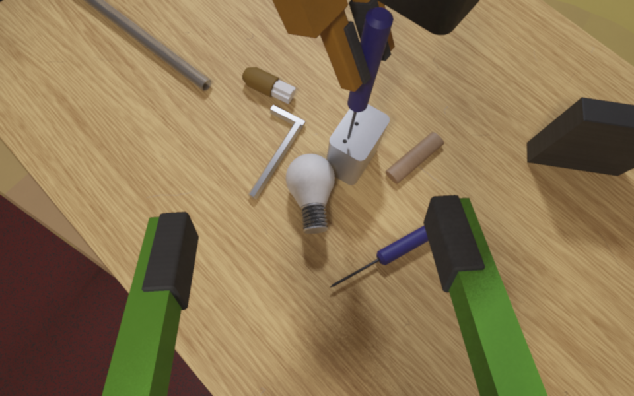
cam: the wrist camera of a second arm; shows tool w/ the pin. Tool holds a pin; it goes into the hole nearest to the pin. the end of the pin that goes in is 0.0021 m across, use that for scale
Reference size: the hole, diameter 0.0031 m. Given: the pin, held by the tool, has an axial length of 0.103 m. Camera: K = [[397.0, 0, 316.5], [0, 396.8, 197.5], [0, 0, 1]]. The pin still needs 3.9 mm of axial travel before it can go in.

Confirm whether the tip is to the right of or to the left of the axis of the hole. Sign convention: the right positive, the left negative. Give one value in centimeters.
0.2
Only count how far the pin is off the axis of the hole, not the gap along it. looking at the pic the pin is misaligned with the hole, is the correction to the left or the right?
to the left
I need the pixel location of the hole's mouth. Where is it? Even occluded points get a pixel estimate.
(344, 141)
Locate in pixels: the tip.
(348, 139)
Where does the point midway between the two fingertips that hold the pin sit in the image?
(368, 67)
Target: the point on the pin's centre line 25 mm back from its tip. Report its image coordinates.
(353, 118)
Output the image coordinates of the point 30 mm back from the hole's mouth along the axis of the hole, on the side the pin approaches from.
(350, 117)
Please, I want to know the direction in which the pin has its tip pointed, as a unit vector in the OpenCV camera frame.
[-0.05, 0.33, 0.94]
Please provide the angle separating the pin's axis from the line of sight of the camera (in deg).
29
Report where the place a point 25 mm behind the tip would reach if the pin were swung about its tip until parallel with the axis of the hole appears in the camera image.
(353, 119)
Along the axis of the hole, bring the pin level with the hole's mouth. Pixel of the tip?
(347, 142)
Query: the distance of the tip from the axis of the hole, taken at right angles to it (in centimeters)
0.2
